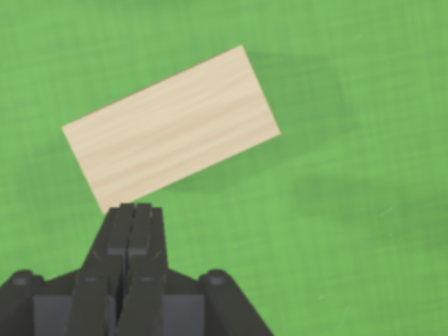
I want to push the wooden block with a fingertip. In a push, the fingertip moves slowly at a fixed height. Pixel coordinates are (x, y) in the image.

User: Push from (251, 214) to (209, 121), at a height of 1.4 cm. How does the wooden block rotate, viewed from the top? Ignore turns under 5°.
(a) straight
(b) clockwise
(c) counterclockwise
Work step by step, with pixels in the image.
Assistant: In the image, it goes mostly up.
The center of mass is at (171, 123).
The push's line passes right of the center of mass.
Pushing up, right of the center of mass, turns it counterclockwise.
Answer: c
